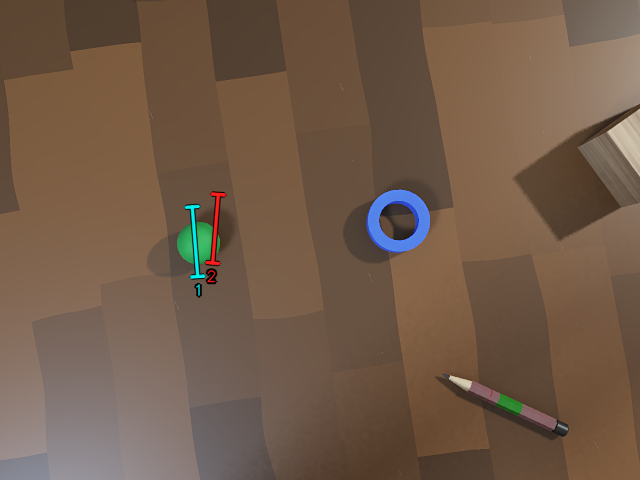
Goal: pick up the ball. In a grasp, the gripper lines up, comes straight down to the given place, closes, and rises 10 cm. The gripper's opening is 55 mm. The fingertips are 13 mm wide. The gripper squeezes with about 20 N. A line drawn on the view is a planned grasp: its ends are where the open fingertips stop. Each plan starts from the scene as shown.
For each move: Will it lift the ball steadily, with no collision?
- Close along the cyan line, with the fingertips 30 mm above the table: No.
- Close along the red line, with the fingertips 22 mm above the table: No.
